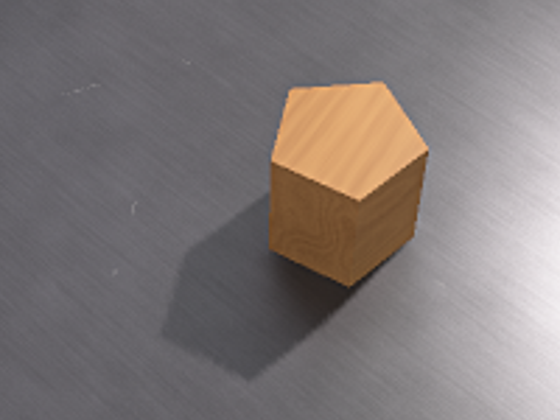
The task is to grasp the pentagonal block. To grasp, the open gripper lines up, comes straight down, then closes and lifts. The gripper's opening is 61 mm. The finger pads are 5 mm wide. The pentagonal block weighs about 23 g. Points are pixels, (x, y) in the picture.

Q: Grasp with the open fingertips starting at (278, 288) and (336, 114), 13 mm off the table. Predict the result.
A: It's held firmly, and lifts cleanly.
